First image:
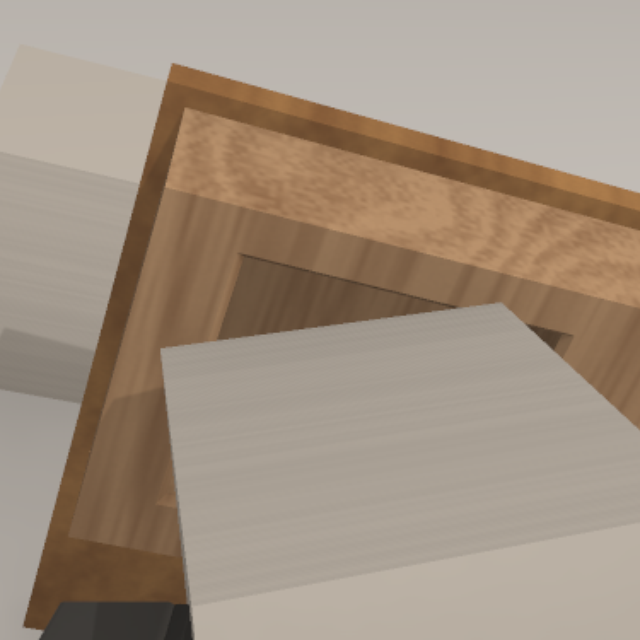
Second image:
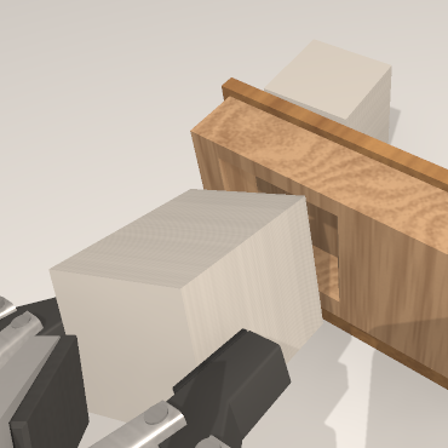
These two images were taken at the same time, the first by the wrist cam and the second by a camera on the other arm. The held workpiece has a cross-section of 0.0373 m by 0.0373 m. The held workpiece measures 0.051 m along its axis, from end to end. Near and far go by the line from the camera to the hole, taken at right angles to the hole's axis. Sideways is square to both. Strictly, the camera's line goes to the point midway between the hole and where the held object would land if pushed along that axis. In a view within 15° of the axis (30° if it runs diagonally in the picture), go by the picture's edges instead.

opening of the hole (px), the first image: (357, 422)
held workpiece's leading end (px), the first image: (348, 484)
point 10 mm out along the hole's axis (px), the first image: (357, 485)
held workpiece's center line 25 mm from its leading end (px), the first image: (399, 601)
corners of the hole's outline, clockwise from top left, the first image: (243, 261), (563, 340), (452, 556), (165, 500)
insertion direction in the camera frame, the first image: [-0.06, -0.53, 0.85]
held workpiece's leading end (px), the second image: (255, 254)
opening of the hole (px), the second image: (280, 232)
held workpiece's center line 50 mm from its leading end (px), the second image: (132, 353)
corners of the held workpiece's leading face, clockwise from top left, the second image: (190, 188), (305, 195), (323, 323), (213, 305)
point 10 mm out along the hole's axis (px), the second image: (259, 256)
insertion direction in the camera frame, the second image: [0.55, -0.60, 0.57]
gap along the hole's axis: 10.3 mm
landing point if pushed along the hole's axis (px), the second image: (277, 230)
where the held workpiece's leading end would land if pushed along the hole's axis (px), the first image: (348, 419)

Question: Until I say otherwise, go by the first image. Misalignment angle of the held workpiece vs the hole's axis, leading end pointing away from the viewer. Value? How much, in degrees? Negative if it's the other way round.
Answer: +21

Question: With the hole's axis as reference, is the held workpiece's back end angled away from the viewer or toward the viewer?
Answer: toward

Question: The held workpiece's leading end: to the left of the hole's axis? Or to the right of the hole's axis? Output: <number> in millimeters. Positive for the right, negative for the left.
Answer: -1.0

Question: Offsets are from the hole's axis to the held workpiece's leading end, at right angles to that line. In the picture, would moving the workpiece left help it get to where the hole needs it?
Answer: No

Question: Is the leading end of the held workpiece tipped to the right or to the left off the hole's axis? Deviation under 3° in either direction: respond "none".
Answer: left

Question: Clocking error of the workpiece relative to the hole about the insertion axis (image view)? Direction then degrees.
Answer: CCW 19 deg

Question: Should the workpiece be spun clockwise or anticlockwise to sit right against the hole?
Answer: clockwise
